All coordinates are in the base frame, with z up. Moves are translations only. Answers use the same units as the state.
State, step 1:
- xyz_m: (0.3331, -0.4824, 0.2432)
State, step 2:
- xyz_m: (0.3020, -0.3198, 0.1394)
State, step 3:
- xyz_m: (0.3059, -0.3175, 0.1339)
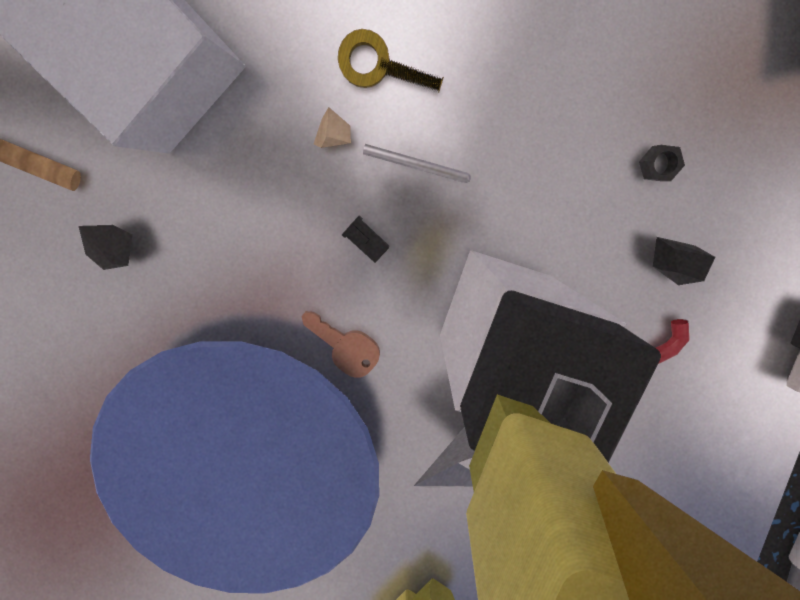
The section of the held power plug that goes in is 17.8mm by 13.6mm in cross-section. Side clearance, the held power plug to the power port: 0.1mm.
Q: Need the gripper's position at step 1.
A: (0.3331, -0.4824, 0.2432)

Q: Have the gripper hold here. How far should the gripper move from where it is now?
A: (0.0000, 0.0000, 0.0000)

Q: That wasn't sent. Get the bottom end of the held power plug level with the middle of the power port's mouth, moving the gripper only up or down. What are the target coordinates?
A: (0.3059, -0.3175, 0.1238)
